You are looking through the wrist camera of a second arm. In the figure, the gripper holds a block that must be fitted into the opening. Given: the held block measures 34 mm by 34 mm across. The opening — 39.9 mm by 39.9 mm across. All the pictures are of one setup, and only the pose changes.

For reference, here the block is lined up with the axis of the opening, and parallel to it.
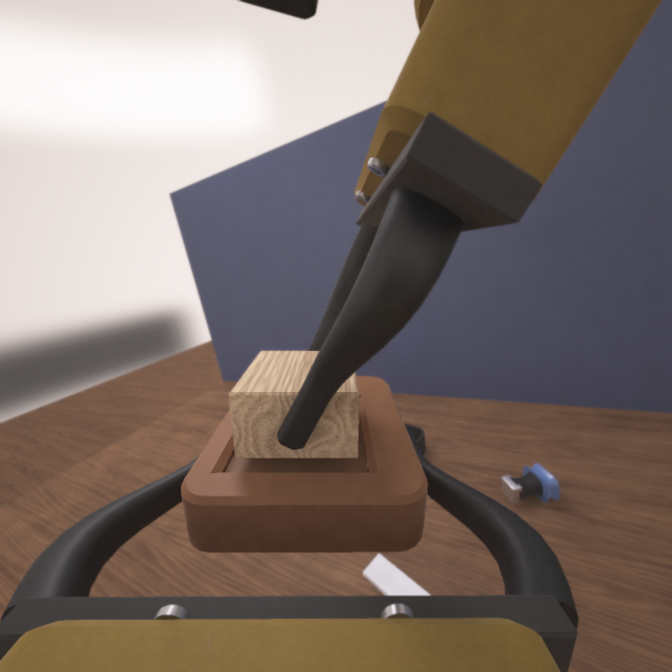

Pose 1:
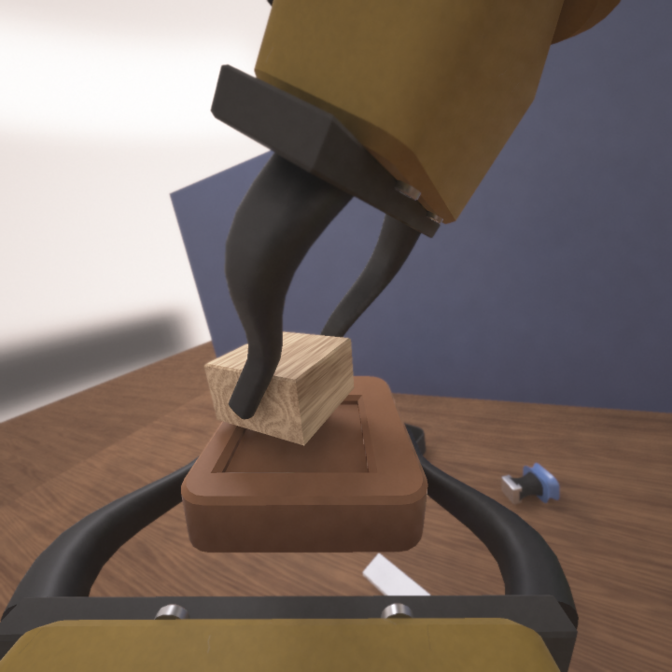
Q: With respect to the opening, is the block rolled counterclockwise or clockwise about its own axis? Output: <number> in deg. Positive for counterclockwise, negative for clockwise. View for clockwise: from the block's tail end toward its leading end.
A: -27
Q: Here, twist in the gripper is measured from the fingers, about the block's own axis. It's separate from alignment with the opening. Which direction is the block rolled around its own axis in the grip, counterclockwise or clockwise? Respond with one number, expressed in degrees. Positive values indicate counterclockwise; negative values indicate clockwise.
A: -1
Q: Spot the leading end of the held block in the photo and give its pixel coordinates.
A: (290, 404)
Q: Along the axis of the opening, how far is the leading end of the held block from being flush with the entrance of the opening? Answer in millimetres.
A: 4.5 mm

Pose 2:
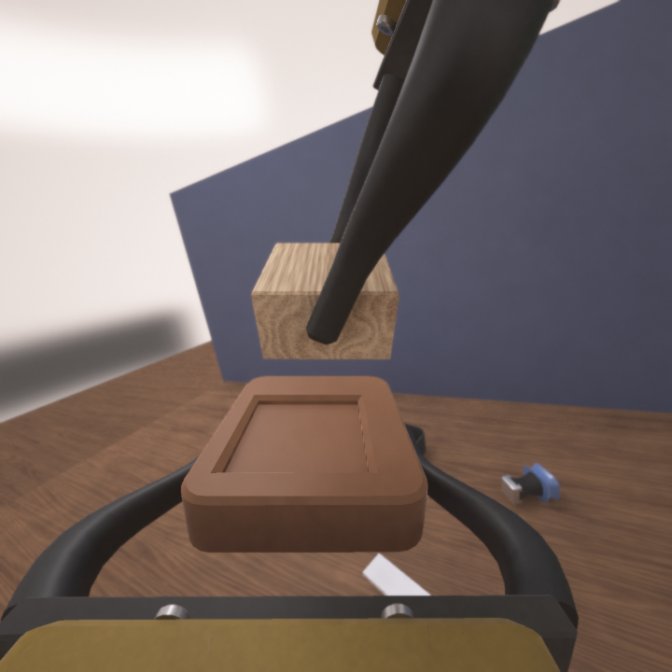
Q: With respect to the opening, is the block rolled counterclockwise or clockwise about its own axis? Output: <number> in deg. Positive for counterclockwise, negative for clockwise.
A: 0
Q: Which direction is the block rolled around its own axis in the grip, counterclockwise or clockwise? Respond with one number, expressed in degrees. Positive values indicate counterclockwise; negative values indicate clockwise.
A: 0
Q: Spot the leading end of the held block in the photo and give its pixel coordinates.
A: (328, 325)
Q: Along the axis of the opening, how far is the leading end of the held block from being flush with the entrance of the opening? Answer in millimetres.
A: 33.6 mm

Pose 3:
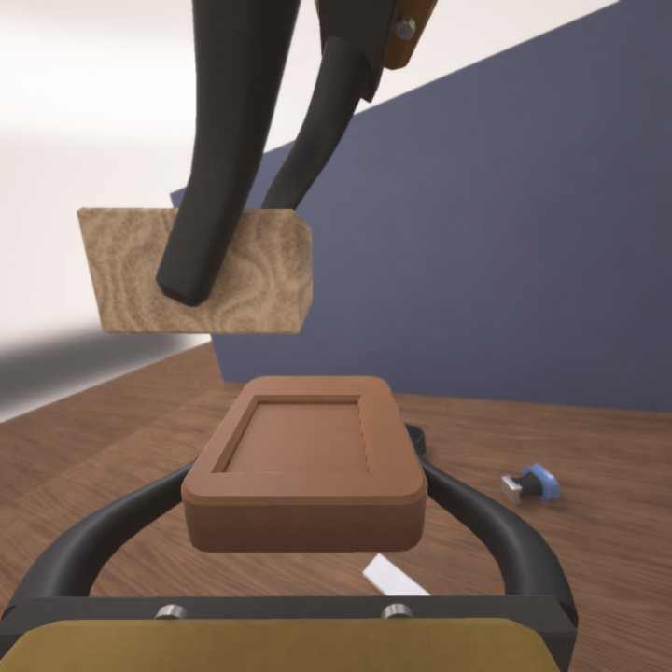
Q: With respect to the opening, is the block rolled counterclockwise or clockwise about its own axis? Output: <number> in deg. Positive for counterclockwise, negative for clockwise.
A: 0
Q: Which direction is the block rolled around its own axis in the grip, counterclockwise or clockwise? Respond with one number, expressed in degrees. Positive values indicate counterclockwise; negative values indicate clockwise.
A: 0
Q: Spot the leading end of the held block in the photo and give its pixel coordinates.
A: (233, 314)
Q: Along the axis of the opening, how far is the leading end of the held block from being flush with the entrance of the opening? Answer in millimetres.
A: 41.8 mm

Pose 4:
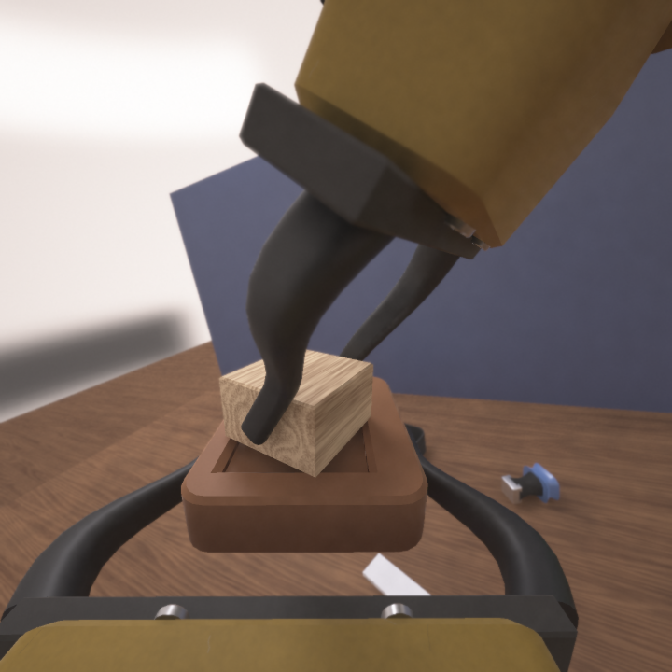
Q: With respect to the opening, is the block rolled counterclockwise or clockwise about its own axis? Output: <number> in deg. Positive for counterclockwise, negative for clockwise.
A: -31
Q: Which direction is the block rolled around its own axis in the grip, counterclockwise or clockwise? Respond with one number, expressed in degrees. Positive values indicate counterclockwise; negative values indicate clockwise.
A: 0
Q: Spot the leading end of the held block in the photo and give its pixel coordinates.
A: (302, 426)
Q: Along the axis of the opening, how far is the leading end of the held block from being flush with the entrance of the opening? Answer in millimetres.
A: 0.2 mm

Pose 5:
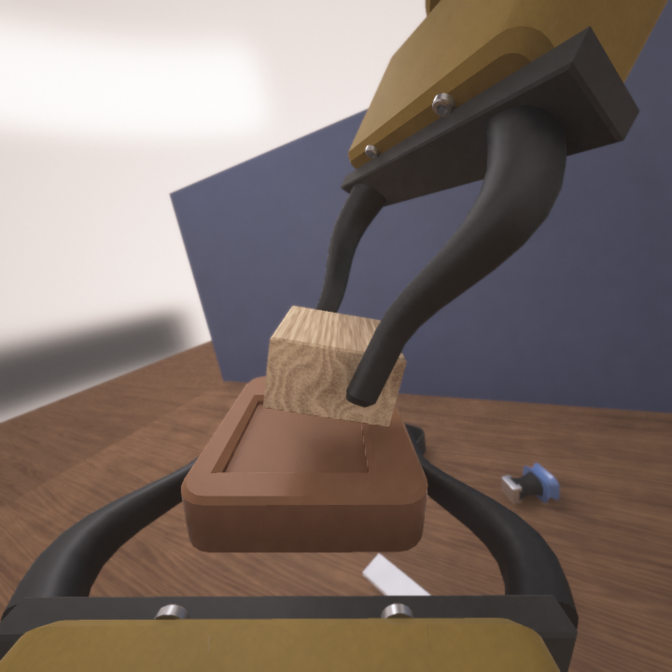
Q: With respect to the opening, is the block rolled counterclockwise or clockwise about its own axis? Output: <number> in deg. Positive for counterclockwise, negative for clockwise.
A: -1
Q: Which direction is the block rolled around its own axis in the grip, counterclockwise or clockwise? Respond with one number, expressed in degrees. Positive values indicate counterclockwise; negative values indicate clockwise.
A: -21
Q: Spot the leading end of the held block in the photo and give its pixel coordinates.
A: (328, 387)
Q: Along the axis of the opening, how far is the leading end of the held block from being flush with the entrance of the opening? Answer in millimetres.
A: 13.9 mm

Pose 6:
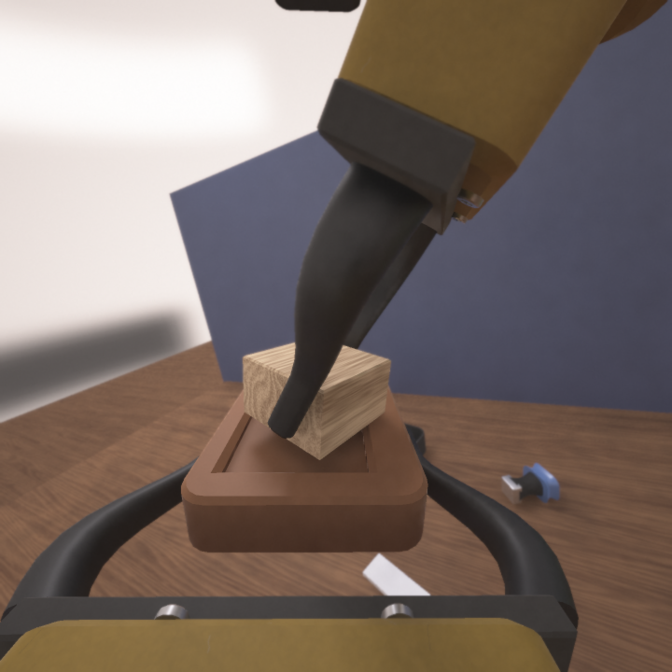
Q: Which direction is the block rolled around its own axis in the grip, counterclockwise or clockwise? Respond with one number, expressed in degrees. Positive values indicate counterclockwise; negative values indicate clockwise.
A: -20
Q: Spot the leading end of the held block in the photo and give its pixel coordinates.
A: (316, 413)
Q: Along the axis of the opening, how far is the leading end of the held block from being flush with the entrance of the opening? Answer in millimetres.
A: 2.5 mm

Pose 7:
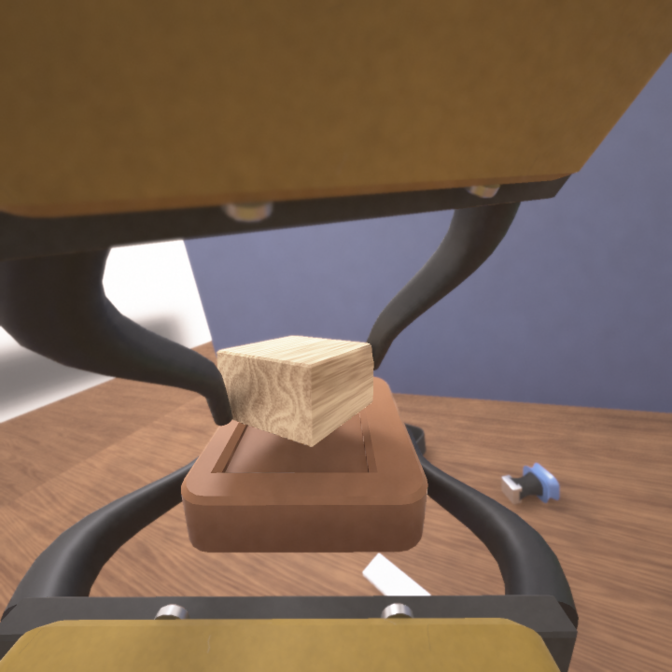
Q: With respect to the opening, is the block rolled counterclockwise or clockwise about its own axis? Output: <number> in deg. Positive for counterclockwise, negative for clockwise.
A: -32
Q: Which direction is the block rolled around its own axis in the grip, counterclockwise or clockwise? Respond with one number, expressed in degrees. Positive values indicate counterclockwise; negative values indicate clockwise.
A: 32
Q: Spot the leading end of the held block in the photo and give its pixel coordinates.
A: (301, 410)
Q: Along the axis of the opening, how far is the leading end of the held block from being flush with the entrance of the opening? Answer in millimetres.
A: 7.6 mm
